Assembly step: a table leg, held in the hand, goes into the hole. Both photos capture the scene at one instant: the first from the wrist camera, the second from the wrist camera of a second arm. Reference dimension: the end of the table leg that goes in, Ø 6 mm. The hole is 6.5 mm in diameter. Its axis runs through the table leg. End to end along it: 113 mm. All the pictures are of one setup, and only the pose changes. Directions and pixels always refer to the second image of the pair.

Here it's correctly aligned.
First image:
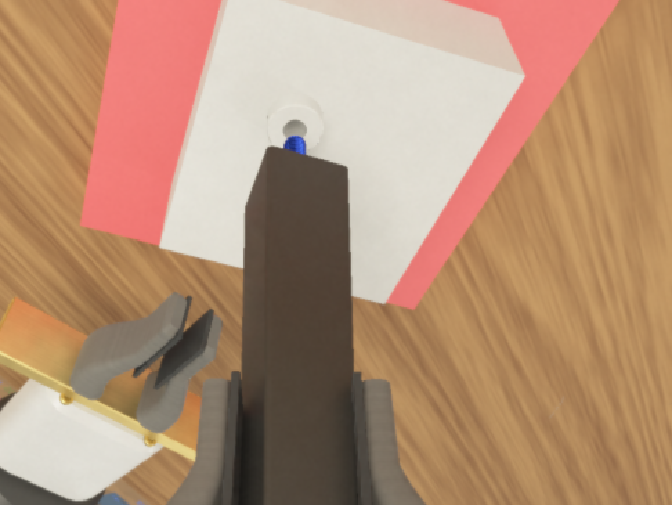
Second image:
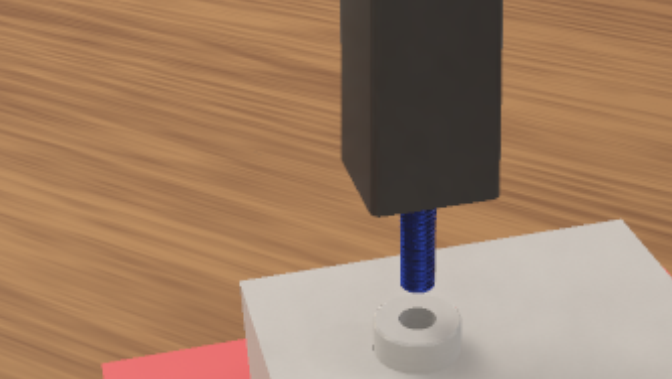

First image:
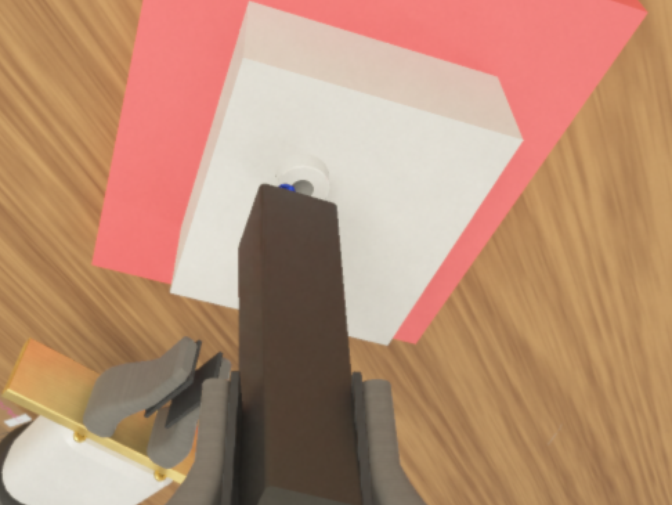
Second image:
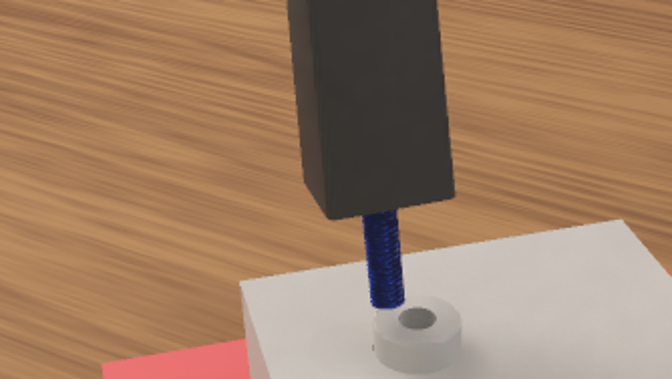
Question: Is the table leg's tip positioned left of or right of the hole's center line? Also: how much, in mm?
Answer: 5 mm left

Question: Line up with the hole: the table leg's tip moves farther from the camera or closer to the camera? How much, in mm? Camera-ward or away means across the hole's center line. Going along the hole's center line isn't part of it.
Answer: 1 mm farther

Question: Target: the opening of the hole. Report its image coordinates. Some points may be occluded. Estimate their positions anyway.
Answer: (417, 318)

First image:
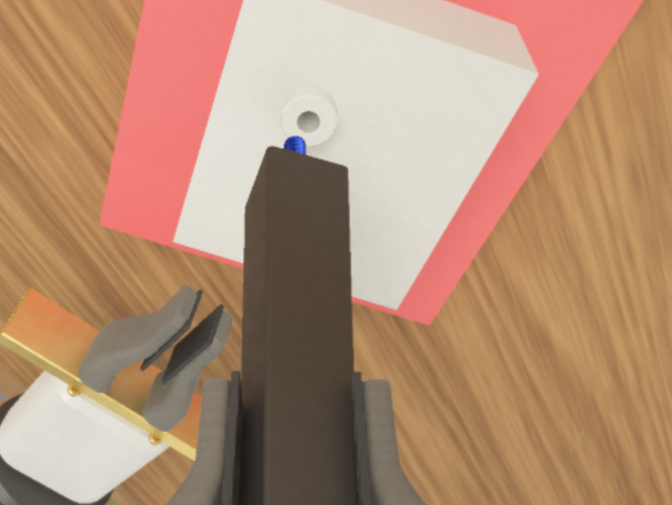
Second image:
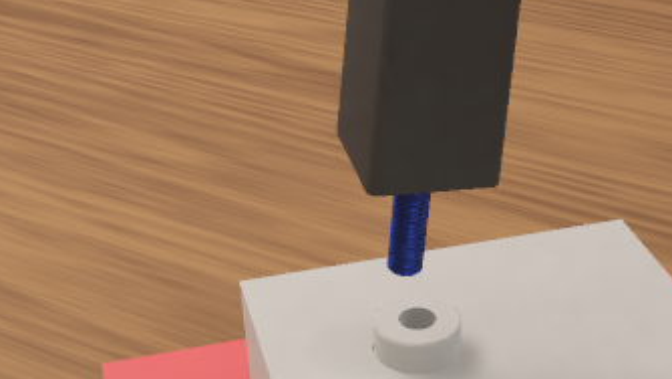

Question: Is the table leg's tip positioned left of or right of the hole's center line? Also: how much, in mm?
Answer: 2 mm left

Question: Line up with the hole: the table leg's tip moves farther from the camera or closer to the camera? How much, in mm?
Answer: 2 mm farther

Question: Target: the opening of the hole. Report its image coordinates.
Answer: (417, 318)

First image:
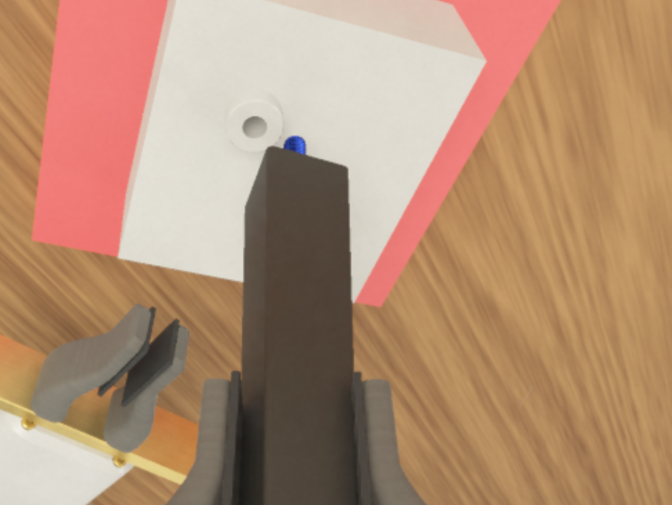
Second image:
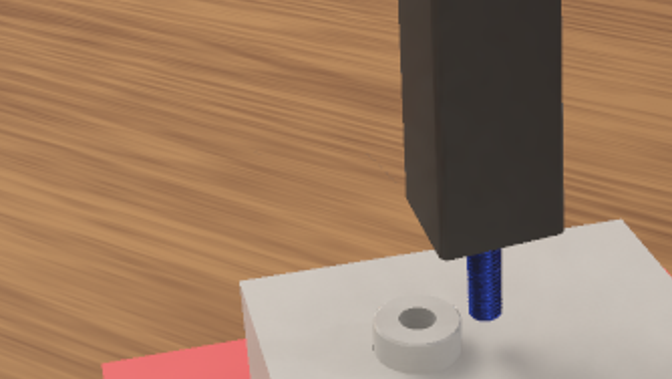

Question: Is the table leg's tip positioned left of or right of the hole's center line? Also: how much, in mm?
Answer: 12 mm right

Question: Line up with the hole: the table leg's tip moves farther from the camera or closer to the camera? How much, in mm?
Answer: 2 mm closer

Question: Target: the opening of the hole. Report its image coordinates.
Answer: (417, 318)
